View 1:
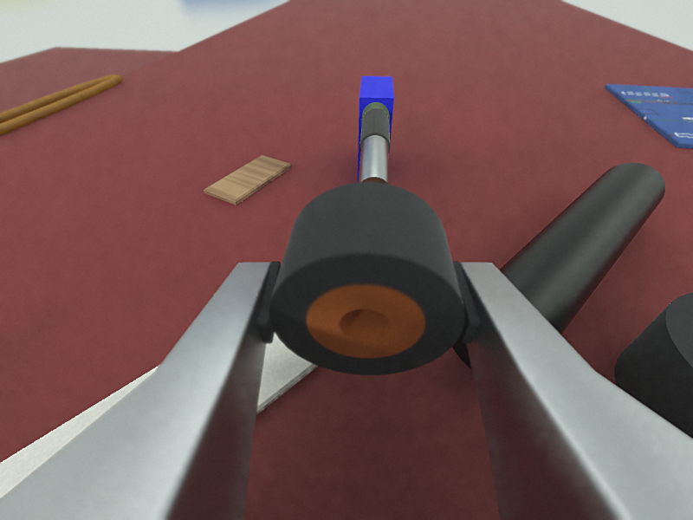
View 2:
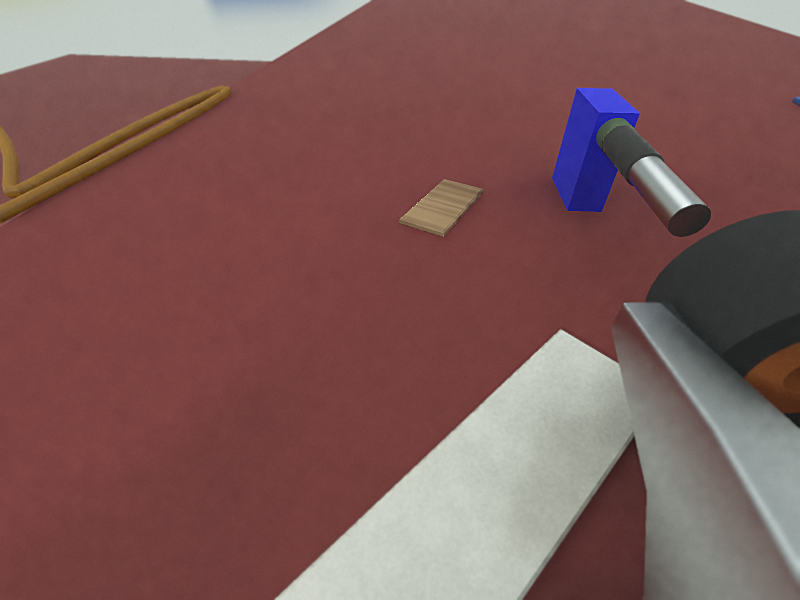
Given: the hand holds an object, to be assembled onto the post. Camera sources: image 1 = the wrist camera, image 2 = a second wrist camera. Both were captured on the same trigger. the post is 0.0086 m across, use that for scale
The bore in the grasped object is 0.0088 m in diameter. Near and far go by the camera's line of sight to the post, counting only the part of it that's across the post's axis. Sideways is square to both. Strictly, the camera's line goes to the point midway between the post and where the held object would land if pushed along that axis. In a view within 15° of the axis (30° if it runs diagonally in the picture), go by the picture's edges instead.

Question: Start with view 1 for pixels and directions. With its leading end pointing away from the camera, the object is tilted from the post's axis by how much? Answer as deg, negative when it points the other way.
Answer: 0
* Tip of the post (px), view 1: x=373, y=191
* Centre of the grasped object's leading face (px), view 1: x=367, y=248
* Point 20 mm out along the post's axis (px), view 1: x=372, y=239
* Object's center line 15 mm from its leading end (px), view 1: x=365, y=301
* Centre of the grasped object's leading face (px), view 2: x=739, y=286
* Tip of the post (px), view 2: x=689, y=220
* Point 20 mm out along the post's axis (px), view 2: x=737, y=276
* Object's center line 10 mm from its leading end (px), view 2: x=774, y=325
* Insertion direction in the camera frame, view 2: [0.07, -0.68, 0.73]
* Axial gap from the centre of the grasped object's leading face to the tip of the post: 22.9 mm
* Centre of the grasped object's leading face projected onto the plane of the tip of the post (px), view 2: x=683, y=221
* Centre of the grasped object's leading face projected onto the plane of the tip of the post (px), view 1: x=369, y=191
